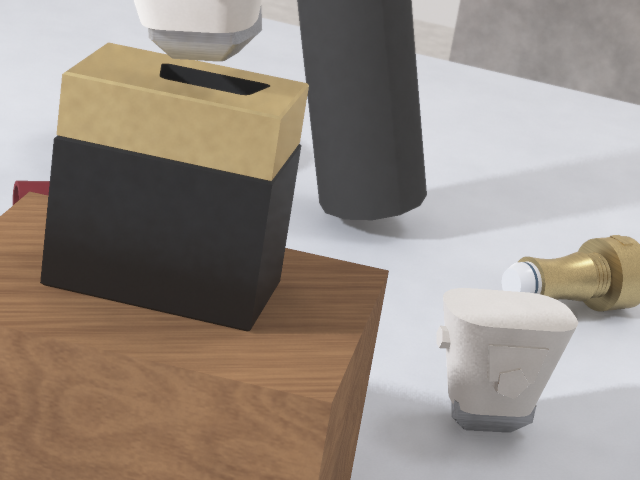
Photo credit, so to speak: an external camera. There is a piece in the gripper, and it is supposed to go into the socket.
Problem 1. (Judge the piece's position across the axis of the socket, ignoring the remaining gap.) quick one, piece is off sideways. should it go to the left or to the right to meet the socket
to the right

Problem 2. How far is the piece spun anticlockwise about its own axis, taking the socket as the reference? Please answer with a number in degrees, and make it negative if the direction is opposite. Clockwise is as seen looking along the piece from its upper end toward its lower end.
-1

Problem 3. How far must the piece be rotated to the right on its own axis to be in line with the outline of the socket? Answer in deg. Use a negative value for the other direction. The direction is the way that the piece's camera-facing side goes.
1

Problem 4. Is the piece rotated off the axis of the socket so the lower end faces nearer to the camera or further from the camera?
further

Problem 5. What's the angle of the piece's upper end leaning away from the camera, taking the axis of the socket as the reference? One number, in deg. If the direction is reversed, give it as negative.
-4

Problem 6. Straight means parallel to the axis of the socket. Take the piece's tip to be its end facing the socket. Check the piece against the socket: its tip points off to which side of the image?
Right

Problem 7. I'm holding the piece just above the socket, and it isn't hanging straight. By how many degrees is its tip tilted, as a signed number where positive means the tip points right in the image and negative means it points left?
10°

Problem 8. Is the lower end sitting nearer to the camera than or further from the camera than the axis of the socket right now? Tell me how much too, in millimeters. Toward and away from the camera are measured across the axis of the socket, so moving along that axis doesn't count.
4.5 mm nearer

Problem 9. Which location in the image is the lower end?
(201, 54)

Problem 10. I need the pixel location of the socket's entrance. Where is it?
(210, 80)

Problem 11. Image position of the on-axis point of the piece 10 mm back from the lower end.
(199, 21)

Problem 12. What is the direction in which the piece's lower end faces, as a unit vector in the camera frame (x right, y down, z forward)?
[0.02, 0.90, 0.44]

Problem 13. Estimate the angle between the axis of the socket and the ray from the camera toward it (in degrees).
74

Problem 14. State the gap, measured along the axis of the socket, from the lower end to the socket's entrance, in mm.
8.5

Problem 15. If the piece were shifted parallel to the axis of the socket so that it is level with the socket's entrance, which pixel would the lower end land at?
(197, 82)

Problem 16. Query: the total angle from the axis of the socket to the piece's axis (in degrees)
10
